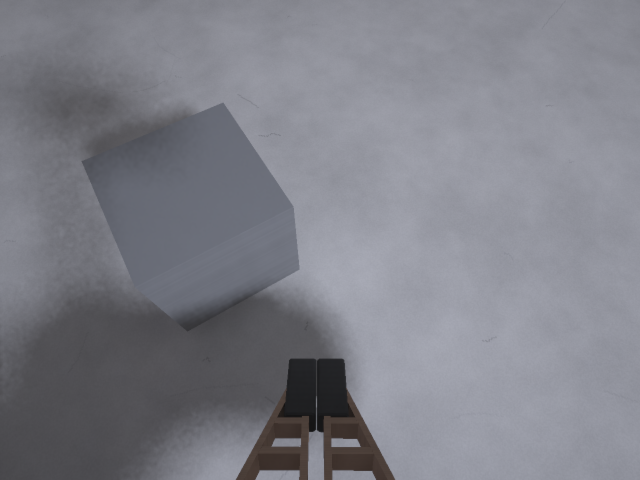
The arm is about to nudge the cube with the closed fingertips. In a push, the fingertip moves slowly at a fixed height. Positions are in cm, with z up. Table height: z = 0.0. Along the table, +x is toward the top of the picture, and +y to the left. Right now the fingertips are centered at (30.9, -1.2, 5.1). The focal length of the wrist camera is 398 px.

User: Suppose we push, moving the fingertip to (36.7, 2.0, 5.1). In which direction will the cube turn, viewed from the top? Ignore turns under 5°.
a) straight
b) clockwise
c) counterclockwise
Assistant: c

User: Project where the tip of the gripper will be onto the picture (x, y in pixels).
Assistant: (243, 224)

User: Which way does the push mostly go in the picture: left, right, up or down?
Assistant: up

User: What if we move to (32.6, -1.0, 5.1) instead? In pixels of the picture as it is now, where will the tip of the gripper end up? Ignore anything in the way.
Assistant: (313, 319)

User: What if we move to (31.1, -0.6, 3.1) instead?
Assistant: (302, 367)
